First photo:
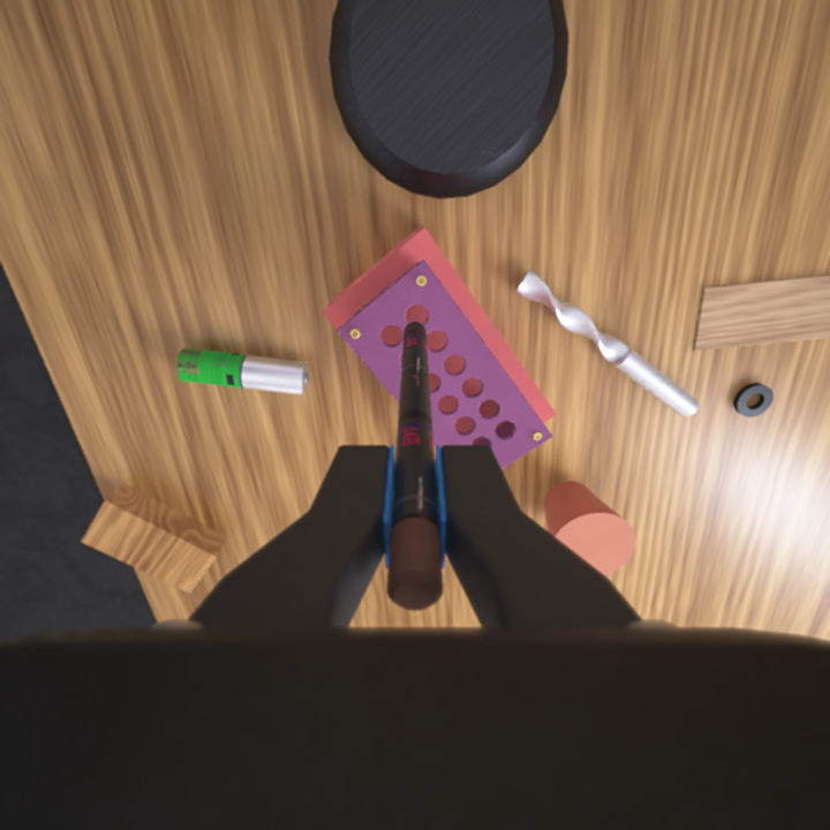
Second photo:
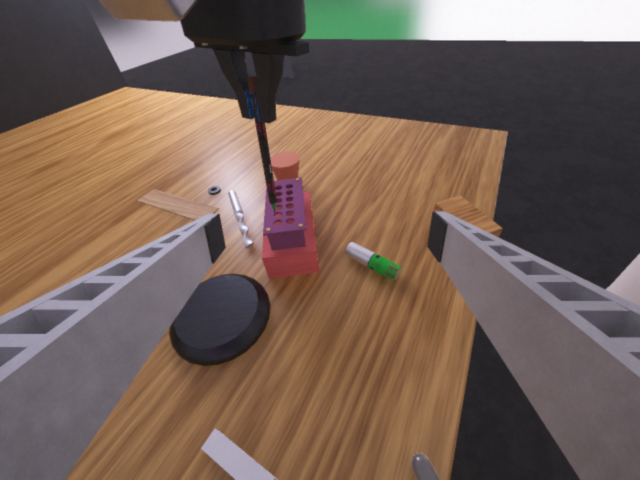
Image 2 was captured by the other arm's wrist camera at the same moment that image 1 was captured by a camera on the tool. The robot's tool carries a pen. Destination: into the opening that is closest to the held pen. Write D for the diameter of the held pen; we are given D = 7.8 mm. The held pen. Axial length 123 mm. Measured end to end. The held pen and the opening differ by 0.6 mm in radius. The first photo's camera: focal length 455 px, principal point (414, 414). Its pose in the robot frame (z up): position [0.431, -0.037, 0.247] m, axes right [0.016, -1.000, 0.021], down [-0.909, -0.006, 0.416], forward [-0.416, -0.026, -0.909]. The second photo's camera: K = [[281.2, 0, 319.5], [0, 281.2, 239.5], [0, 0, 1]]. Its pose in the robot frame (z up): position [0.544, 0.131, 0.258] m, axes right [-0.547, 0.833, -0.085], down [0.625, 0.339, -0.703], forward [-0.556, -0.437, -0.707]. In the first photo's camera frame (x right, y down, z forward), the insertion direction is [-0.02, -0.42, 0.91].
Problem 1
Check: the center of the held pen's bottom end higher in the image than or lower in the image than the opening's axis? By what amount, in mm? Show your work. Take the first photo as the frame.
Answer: Leading end at (415, 321), opening at (416, 316)
Gap along the axis ≈ 15.3 mm
Pushed straight in, it lands at (414, 312)
Its miss has a component of 3.9 px toward the top of the picture
Scale that way ≈ 2.49 px/mm
Offset = 3.9 / 2.49 = 1.6 mm
=> Higher, 1.6 mm

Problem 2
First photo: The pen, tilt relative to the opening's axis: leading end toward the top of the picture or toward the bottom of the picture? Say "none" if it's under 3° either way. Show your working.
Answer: Leading end at (415, 321)
50 mm back along its center line: (415, 376)
If it were straight, that would be at (418, 363)
The difference has a component of 13.2 px toward the bottom of the picture
At about 3.49 px/mm, that's 13.2 / 3.49 = 3.8 mm
Its tail end leans asin(3.8 / 50) = 4° that way, so its leading end points toward the top of the picture
=> Up

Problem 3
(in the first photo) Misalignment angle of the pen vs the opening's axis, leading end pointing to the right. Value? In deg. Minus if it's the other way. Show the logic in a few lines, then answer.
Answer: Leading end at (415, 321)
50 mm back along its center line: (415, 376)
If it were straight, that would be at (418, 363)
The difference has a component of 3.8 px to the left
At about 3.67 px/mm, that's 3.8 / 3.67 = 1.0 mm
Its tail end leans asin(1.0 / 50) = 1° that way, so its leading end points to the right
=> 1
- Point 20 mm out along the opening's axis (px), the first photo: (418, 328)
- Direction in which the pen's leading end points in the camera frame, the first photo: [0.00, -0.48, 0.88]
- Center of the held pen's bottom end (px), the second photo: (274, 212)
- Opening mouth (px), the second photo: (278, 222)
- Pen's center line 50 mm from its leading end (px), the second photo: (267, 167)
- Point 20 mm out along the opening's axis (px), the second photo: (274, 207)
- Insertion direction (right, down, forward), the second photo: [0.08, 0.70, 0.71]
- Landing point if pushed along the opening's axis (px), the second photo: (277, 223)

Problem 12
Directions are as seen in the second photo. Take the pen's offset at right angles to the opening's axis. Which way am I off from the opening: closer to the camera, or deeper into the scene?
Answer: Closer to the camera.
